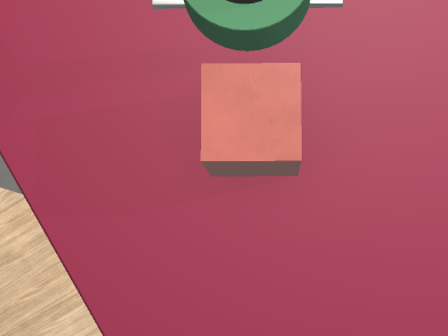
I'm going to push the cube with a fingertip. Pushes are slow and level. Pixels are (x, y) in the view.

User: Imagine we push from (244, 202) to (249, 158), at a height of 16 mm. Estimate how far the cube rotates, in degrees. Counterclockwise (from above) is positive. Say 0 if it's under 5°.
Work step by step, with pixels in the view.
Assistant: In the view, it goes mostly up.
The center of mass is at (252, 123). Projected to the push's height, it's at (253, 128).
The push's line passes through the center of mass.
Pushing up, through the center of mass, slides it with almost no turn.
Answer: 0
